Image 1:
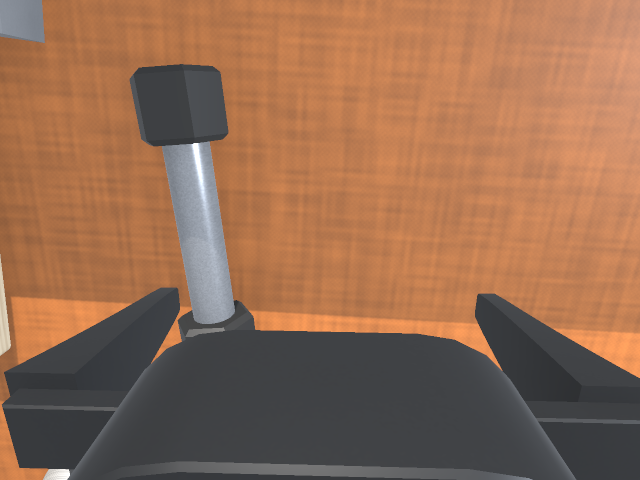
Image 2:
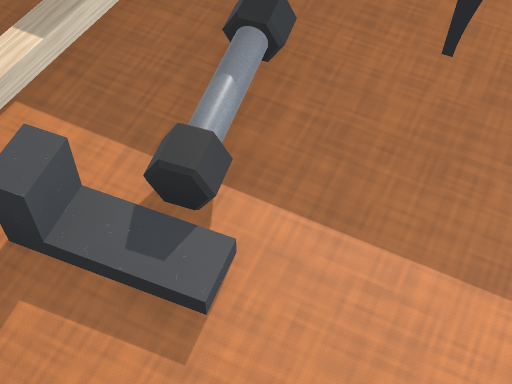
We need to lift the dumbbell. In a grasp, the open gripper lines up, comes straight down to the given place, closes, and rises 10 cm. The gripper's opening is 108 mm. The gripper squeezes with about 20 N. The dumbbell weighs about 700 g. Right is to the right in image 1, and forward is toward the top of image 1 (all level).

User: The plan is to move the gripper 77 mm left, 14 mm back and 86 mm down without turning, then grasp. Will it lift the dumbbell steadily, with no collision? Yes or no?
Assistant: Yes
